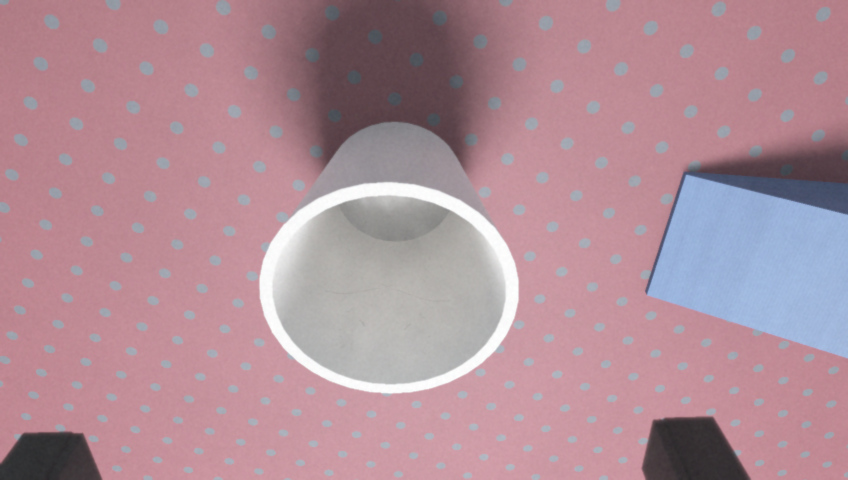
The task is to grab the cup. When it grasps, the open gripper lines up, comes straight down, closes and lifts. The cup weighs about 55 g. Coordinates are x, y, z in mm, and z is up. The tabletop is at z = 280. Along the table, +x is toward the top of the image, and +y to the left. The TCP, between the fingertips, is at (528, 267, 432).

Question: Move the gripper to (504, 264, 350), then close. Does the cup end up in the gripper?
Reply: Yes

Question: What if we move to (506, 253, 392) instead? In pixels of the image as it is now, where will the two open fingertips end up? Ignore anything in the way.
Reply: (242, 388) and (639, 378)

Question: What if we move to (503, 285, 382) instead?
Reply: (132, 370) and (507, 361)

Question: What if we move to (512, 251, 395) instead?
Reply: (242, 378) and (655, 368)
